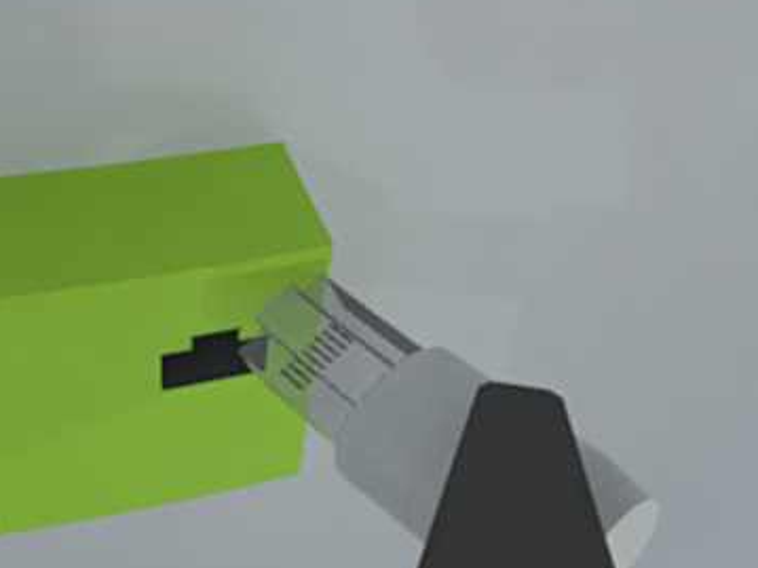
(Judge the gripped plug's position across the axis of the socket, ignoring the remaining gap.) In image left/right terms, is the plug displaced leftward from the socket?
No
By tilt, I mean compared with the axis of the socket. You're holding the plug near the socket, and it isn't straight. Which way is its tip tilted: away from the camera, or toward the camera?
away
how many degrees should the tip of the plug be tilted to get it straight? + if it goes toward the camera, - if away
+7°
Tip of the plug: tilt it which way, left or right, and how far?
20° to the right
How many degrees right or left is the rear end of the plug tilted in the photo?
20° right.
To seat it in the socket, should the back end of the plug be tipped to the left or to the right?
left
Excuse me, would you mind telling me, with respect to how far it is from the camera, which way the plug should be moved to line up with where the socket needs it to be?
Farther from the camera
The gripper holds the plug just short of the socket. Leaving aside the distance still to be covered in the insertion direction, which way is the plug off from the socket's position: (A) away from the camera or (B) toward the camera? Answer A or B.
B
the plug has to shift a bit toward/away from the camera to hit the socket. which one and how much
away, 7.1 mm
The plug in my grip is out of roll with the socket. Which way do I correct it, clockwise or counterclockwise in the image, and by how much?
Clockwise, by 24°.
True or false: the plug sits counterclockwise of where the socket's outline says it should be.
True.
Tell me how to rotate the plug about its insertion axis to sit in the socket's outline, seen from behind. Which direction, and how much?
Clockwise, 24 degrees
